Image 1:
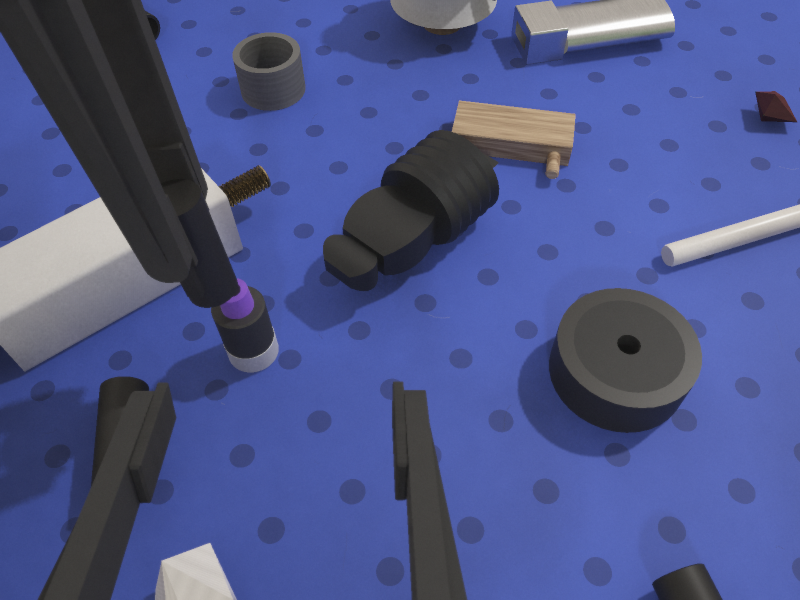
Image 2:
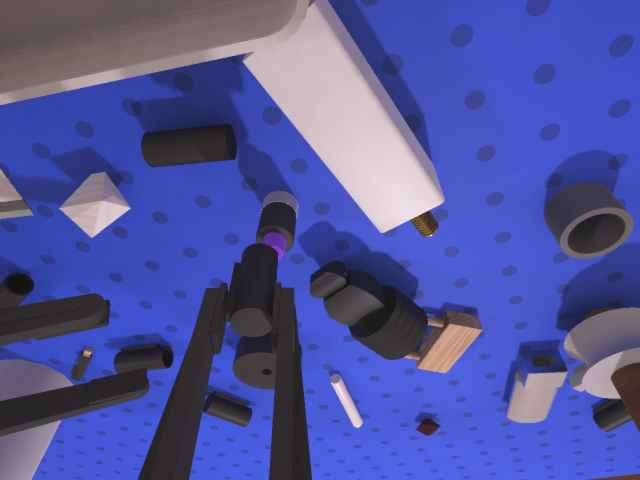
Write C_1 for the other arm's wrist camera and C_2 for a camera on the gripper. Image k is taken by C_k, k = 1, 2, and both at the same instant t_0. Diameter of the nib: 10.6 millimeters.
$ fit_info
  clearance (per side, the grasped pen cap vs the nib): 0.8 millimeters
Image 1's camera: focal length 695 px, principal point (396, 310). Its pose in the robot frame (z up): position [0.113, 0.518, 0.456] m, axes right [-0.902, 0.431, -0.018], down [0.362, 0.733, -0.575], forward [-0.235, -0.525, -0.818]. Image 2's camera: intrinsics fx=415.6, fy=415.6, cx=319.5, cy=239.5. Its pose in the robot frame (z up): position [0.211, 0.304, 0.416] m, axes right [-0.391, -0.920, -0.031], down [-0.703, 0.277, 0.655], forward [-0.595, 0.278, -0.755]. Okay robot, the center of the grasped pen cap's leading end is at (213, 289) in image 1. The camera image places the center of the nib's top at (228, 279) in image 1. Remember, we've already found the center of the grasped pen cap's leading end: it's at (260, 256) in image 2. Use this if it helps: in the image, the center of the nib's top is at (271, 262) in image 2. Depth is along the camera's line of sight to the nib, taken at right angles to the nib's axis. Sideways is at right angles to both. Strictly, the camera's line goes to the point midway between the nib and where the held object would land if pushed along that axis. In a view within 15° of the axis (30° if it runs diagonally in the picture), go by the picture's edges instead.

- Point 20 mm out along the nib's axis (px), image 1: (213, 236)
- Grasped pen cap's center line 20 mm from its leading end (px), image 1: (192, 243)
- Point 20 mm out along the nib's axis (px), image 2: (264, 297)
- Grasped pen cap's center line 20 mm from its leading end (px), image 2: (256, 289)
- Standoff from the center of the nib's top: 1 mm
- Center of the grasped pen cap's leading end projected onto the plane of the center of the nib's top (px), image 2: (260, 255)
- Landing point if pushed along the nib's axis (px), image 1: (214, 290)
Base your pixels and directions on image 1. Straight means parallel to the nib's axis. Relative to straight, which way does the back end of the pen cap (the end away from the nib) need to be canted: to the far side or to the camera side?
Camera side
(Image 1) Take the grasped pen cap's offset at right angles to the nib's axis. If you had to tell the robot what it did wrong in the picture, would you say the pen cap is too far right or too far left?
I'd say it's too far left.
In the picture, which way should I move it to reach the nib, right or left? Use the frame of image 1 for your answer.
right
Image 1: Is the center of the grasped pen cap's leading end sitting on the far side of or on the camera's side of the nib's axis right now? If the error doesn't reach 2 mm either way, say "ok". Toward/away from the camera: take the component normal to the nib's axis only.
Camera's side
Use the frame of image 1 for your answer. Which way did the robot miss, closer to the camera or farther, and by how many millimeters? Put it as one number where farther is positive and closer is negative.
-2 mm
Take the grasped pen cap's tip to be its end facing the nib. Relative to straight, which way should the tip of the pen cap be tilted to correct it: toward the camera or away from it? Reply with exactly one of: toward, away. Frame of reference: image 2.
toward
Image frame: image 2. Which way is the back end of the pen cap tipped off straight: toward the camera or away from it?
The back end is tipped toward the camera.
